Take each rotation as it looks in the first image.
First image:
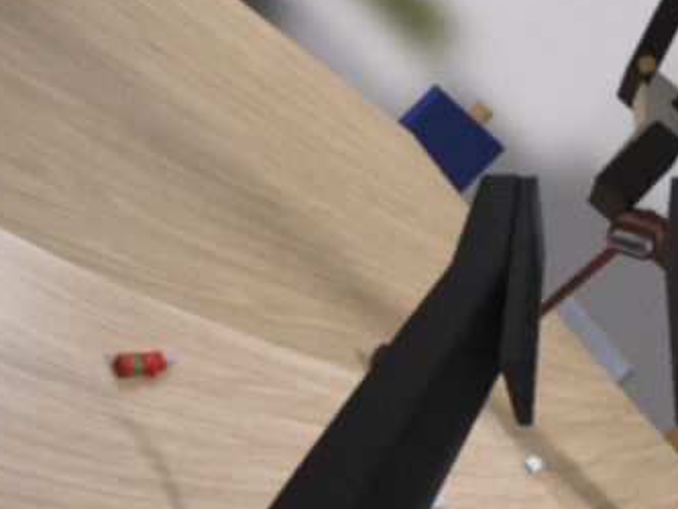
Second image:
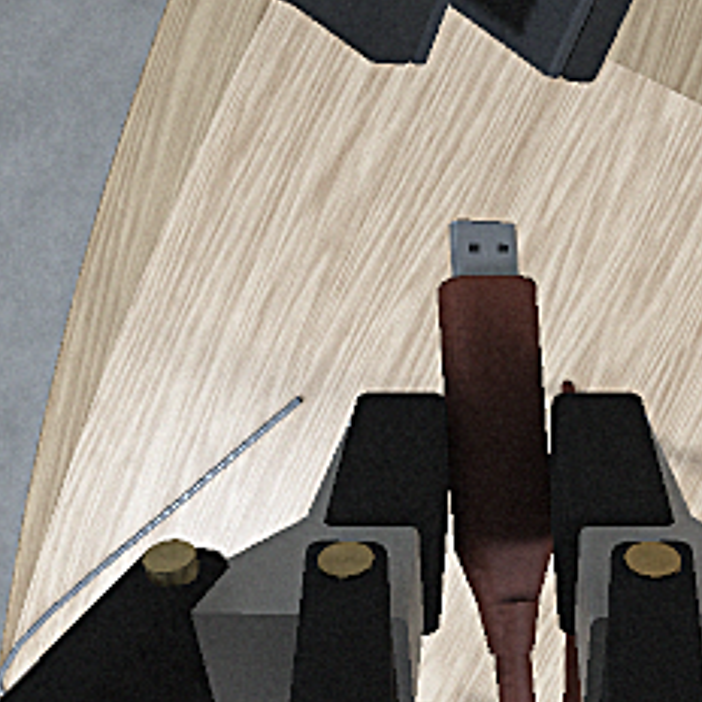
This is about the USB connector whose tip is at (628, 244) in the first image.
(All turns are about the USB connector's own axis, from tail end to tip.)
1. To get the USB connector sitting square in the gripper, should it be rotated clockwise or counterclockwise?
Clockwise
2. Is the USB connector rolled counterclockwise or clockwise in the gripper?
Counterclockwise
